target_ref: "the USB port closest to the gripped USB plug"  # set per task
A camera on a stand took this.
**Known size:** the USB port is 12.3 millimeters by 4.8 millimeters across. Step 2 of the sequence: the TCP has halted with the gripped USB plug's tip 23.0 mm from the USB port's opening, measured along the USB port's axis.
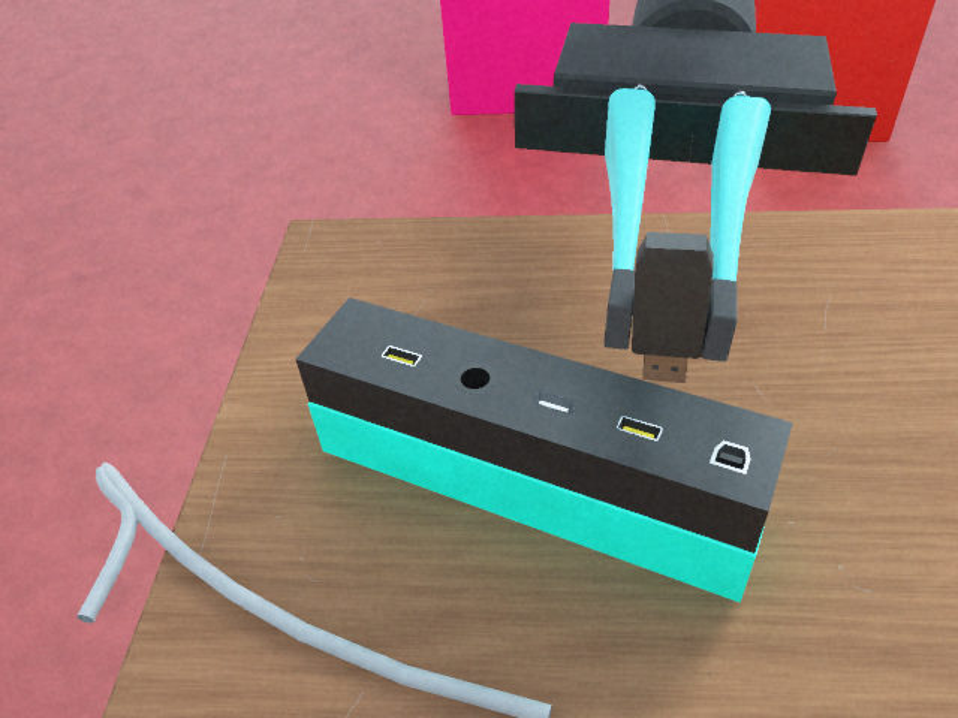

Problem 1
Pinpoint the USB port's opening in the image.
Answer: (639, 428)
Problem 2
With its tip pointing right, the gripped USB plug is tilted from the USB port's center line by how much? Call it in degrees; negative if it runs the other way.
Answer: 2.0
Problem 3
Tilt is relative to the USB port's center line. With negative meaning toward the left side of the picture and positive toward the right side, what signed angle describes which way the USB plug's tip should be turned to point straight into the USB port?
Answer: -2.0°
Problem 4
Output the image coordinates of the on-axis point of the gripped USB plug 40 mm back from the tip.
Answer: (673, 267)
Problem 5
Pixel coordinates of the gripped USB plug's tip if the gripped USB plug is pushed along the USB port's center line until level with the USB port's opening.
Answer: (656, 428)
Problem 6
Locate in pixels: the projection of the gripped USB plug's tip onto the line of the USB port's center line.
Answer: (645, 376)
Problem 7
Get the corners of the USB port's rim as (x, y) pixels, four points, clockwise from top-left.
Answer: (622, 417), (661, 428), (656, 439), (617, 427)
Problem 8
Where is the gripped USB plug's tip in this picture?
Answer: (664, 376)
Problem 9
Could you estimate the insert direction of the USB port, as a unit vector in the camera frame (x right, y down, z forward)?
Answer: [0.06, 0.70, 0.71]
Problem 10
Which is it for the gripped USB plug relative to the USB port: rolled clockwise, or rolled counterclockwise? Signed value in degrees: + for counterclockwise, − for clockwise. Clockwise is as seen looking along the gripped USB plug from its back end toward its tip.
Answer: 13.3
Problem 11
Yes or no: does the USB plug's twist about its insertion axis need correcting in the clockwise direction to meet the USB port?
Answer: Yes
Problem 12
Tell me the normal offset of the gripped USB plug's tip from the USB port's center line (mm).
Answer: 5.2 mm
